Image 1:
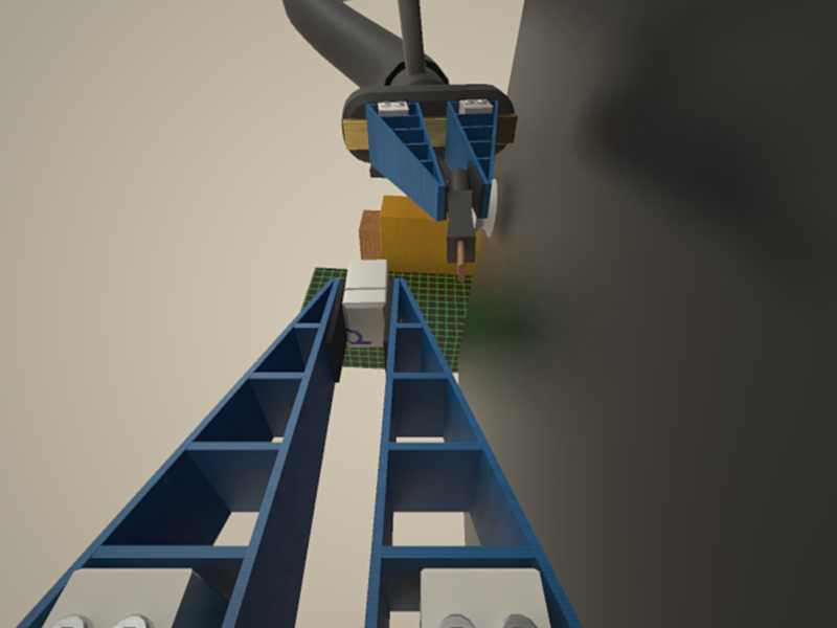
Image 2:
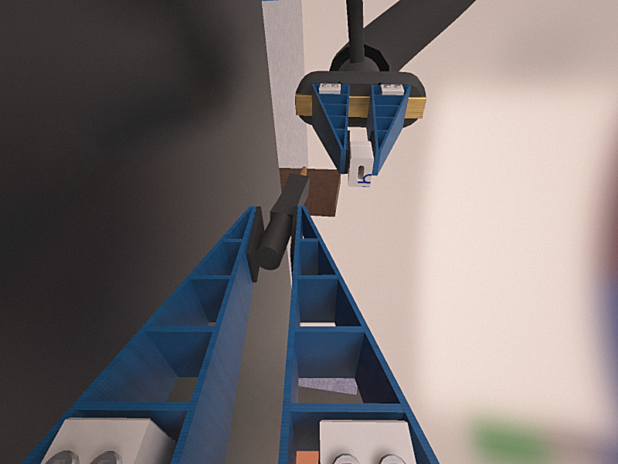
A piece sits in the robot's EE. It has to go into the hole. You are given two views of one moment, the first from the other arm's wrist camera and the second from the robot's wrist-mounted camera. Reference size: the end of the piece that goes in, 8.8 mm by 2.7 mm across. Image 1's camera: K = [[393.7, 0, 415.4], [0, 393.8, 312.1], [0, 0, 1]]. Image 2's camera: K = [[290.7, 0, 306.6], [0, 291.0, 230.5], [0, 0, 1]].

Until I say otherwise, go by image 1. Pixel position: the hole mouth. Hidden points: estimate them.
[370, 282]
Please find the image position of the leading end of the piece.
[461, 273]
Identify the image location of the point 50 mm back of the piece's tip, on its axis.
[459, 205]
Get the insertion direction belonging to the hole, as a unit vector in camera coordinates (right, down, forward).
[0.04, 0.66, -0.75]
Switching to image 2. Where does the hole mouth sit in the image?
[360, 173]
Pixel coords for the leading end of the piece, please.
[304, 172]
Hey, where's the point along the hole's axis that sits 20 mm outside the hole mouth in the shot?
[362, 191]
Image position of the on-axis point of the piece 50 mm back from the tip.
[283, 222]
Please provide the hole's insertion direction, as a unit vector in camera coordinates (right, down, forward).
[0.09, -0.66, 0.75]
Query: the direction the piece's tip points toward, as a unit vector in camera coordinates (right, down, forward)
[0.19, -0.61, 0.77]
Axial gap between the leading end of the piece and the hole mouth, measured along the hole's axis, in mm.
3 mm
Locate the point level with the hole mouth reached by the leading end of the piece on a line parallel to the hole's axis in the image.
[304, 170]
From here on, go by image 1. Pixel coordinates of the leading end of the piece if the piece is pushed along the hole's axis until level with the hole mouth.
[462, 278]
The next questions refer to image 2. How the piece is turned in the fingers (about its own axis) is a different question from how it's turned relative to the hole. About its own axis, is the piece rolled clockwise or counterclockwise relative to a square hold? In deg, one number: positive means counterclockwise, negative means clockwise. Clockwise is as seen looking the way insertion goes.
-5
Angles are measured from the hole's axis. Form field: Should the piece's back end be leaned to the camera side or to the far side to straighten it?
The back end should be leaned 3° to the far side.
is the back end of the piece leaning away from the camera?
no
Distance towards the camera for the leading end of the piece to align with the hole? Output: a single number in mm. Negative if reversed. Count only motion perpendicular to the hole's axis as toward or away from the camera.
-1
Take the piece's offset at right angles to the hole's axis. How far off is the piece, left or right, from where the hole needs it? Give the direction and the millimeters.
33 mm left
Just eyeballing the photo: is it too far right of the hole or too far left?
It's too far left.
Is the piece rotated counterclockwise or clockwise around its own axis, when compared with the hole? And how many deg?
clockwise, 4 degrees
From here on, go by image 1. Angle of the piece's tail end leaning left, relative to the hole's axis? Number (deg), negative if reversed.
-6
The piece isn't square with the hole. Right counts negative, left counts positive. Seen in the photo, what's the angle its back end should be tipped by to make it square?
6°
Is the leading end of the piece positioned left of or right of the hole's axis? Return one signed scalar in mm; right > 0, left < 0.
33
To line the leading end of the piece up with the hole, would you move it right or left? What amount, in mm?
left, 33 mm
